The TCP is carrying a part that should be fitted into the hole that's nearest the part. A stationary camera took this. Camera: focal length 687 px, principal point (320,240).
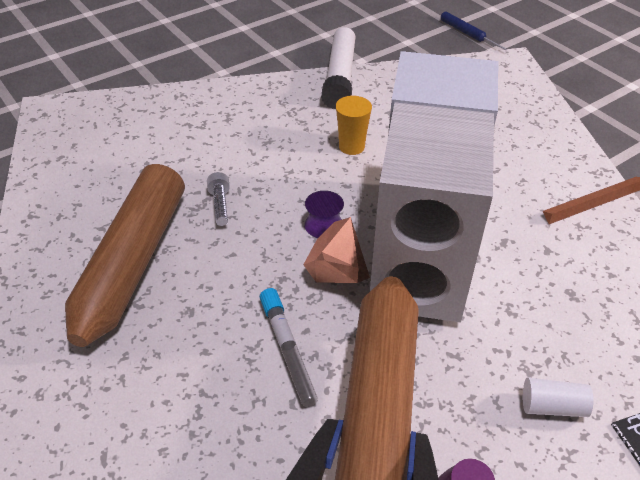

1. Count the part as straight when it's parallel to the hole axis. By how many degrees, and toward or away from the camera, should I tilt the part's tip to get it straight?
3.1 degrees, toward the camera.

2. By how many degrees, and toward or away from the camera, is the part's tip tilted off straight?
3.1 degrees, away from the camera.

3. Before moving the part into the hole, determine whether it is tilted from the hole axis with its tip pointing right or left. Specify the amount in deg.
Left, 1.6°

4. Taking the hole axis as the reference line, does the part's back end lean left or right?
Right

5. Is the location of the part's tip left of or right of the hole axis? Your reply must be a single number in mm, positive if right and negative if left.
-14

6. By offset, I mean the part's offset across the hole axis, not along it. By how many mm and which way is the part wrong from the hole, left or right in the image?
14 mm left

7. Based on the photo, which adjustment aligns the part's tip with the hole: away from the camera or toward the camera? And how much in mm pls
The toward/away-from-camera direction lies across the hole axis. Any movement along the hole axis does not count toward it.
0 mm

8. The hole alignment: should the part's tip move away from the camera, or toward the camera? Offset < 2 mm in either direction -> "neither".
neither
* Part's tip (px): (391,283)
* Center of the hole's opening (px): (417,284)
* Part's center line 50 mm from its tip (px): (384,357)
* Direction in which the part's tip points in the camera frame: [0.15, -0.67, 0.72]
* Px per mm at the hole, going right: 1.9
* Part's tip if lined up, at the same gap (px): (416,287)
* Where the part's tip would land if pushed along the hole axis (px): (392,281)
